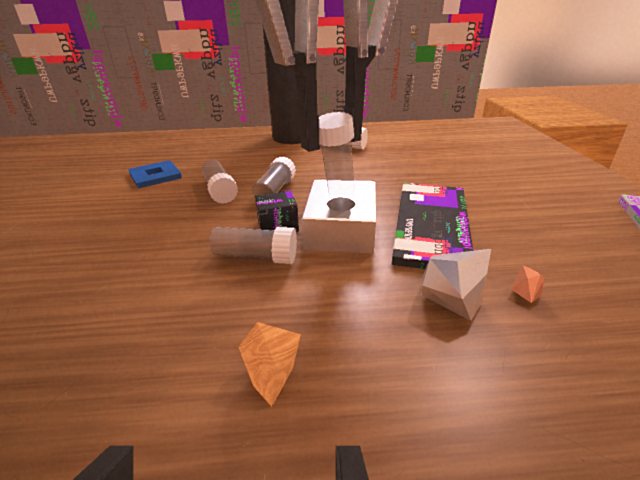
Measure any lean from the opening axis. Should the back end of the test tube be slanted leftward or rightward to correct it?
It should be slanted rightward.

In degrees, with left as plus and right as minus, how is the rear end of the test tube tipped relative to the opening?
+7°

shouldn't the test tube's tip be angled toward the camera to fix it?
yes

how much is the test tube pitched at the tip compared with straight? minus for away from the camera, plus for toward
-8°
